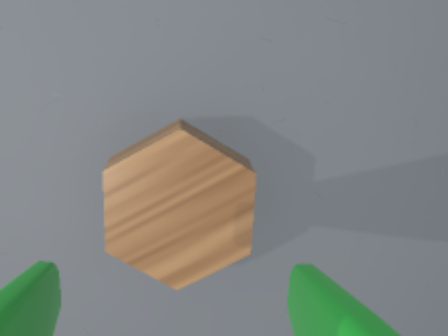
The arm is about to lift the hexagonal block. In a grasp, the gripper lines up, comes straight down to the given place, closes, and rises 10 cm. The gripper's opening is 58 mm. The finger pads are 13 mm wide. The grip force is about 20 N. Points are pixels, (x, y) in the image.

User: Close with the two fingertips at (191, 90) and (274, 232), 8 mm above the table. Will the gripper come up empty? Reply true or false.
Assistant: true
